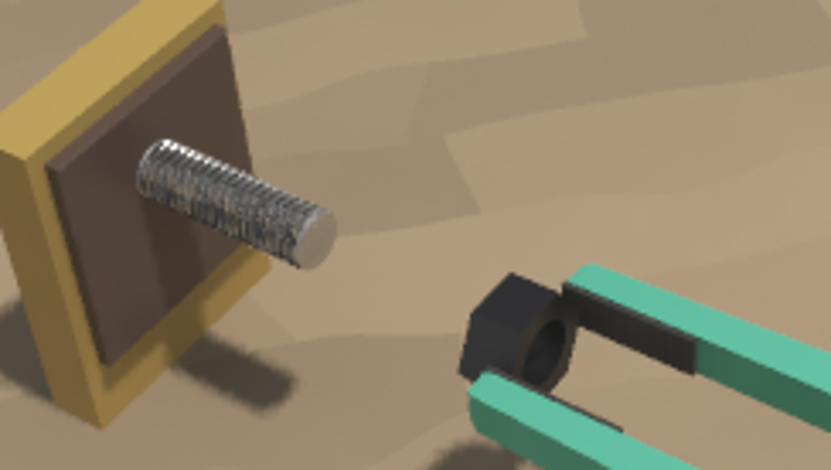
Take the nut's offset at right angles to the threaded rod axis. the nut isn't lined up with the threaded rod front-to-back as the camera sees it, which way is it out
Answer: back, away from the camera

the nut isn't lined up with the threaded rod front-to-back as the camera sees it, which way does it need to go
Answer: forward, toward the camera

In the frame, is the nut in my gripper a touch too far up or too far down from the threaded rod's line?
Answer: down

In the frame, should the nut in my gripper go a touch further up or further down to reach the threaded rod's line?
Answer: up

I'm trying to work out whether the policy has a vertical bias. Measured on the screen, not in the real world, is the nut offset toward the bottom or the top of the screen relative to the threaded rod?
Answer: Bottom
